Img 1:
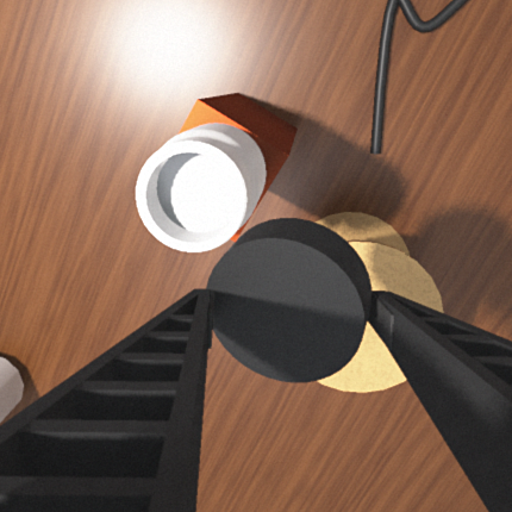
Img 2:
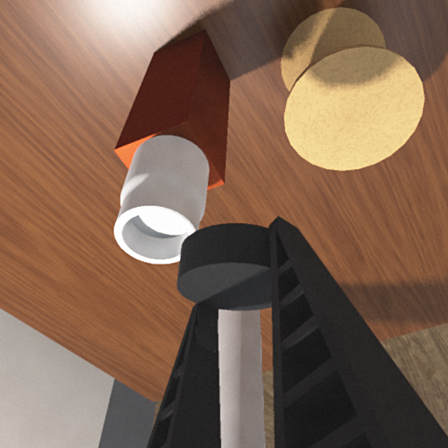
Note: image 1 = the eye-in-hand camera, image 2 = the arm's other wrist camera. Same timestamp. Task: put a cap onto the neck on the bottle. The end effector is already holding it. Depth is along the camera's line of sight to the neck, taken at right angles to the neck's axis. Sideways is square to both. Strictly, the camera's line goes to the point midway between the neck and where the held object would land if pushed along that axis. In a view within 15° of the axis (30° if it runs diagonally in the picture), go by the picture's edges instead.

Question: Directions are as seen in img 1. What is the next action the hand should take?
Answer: Tilt the cap's back end 8° right and 12° closer to the camera, pivoting on its leading end. Move the cap 40 mm left and 5 mm closer to the camera. Then guide it straight on.
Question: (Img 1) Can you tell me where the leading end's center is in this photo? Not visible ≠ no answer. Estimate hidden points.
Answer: (295, 288)
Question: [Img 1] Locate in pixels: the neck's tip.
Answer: (190, 198)
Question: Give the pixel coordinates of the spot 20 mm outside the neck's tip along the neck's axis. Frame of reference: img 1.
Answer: (175, 212)
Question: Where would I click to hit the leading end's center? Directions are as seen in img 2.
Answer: (238, 252)
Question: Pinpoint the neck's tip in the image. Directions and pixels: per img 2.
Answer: (155, 237)
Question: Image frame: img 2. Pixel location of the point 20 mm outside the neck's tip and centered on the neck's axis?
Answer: (148, 273)
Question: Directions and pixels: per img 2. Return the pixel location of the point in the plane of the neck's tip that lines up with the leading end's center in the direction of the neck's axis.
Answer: (238, 210)
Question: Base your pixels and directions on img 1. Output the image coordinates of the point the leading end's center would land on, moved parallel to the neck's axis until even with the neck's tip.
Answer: (297, 262)
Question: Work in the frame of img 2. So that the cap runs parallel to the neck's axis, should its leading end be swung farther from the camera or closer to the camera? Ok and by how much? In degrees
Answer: farther, 14°
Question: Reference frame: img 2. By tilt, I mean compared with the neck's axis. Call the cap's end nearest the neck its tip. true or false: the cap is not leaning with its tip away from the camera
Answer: true
